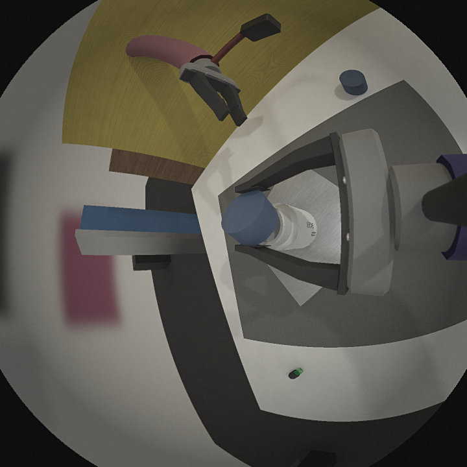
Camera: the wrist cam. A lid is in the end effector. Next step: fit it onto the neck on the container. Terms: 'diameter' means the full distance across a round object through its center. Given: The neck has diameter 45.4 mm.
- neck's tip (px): [266, 225]
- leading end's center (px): [256, 224]
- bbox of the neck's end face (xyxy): [251, 205, 283, 245]
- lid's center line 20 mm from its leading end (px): [244, 213]
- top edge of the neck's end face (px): [268, 205]
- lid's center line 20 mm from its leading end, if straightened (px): [242, 223]
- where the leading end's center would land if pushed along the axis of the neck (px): [268, 226]
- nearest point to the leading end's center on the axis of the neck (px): [254, 224]
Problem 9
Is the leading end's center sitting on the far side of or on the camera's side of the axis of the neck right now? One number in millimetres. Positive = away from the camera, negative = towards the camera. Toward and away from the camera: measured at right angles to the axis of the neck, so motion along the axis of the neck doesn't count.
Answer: -2.7
